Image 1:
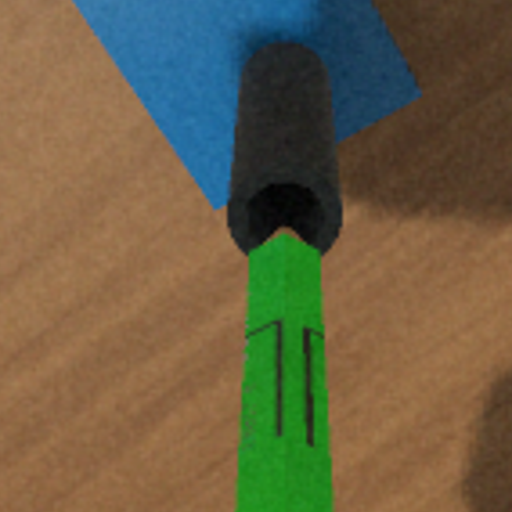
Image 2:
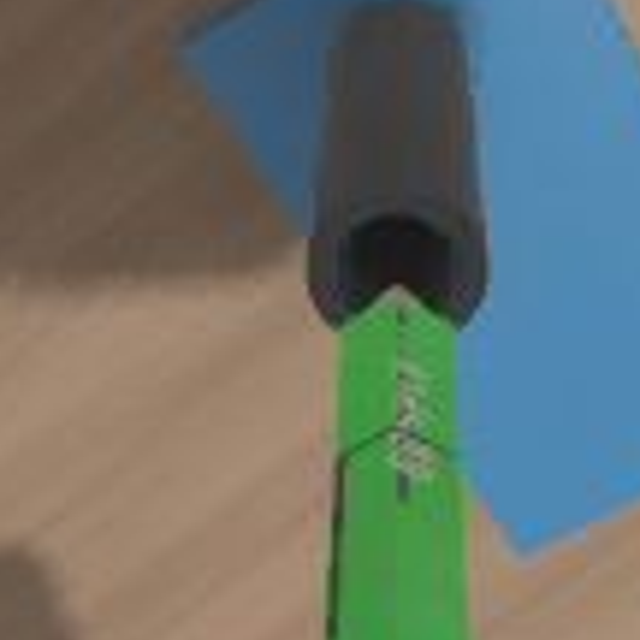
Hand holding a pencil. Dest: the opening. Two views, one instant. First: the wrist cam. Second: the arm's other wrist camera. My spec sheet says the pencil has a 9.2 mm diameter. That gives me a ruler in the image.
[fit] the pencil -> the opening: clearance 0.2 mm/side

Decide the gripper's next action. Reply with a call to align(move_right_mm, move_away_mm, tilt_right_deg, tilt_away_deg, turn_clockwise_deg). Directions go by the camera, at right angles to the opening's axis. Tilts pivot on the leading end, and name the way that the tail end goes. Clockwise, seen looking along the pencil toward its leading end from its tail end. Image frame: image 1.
align(0.0, 0.0, 0, 0, 0)
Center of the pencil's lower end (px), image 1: [284, 228]
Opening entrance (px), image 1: [284, 218]
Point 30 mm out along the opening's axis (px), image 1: [284, 339]
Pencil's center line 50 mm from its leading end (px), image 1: [284, 470]
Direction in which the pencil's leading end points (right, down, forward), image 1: [0.00, -0.51, 0.86]
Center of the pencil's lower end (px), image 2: [397, 289]
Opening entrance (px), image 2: [397, 273]
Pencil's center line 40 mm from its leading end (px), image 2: [397, 570]
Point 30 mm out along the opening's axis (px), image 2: [397, 462]
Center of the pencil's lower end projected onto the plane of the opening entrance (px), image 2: [397, 273]
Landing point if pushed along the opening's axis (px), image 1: [284, 218]
